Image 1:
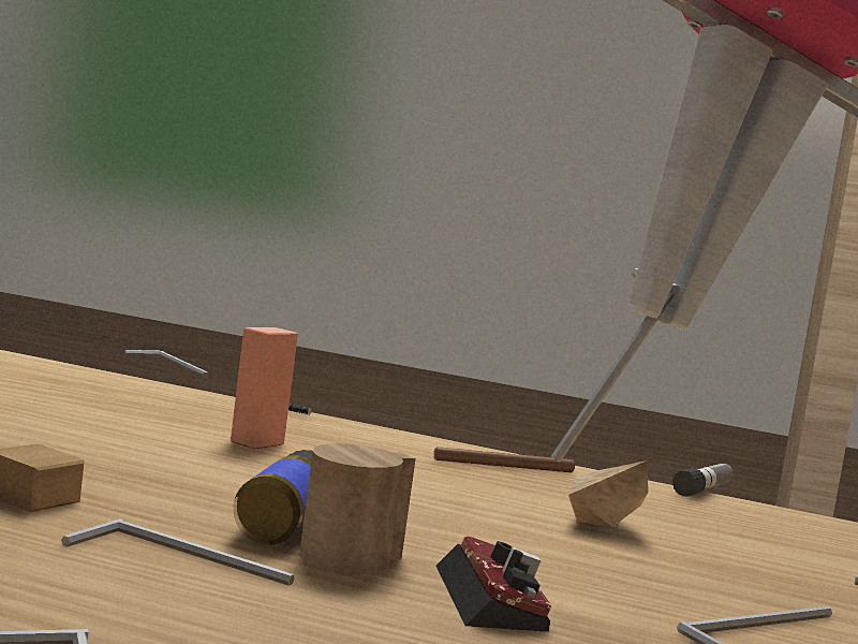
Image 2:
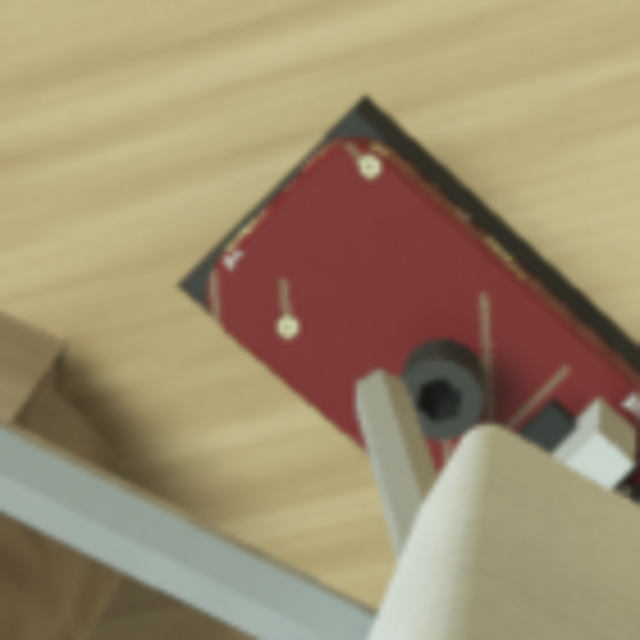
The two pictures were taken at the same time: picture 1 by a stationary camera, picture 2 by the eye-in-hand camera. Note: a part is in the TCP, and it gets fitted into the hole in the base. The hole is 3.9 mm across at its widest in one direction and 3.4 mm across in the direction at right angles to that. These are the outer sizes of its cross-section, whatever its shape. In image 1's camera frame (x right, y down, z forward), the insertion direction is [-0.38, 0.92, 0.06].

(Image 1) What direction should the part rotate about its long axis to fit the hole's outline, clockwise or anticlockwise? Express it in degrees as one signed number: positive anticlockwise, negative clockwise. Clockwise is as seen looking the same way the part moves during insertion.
-13

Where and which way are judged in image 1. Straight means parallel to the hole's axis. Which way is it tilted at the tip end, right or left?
left

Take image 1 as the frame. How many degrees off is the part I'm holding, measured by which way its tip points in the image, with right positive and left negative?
-11°

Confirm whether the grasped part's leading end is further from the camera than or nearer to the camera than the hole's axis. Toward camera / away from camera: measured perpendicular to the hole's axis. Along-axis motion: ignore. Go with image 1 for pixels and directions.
Further

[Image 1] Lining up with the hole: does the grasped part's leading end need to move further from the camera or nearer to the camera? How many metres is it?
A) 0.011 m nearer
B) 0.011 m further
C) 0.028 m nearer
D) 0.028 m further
A

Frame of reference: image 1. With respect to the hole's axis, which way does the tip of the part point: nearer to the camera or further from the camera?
Nearer

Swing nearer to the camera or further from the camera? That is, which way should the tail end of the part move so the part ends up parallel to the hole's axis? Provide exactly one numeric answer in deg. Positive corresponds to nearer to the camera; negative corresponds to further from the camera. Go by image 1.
3

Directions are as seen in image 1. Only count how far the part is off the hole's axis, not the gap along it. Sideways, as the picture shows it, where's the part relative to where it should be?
Too far right

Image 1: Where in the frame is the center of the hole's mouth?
(506, 545)

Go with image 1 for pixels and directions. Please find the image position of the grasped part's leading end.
(555, 459)

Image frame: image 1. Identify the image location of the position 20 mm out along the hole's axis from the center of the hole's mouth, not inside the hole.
(530, 489)

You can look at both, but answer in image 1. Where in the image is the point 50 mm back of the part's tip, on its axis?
(640, 334)

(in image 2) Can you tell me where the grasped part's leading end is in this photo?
(380, 395)

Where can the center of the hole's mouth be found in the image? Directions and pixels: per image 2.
(439, 400)

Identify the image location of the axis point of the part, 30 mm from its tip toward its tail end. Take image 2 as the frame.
(413, 501)

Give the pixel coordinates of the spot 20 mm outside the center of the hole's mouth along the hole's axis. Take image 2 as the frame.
(419, 492)

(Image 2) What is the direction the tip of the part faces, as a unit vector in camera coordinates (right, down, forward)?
[-0.22, -0.31, 0.93]

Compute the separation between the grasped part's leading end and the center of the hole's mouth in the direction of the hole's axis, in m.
0.031 m

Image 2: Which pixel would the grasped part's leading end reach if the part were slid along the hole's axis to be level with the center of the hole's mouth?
(417, 262)

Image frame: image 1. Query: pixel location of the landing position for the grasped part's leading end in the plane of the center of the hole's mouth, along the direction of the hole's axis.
(519, 544)

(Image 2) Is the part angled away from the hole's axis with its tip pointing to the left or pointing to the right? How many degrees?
Left, 7 degrees

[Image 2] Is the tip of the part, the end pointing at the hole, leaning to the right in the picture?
No
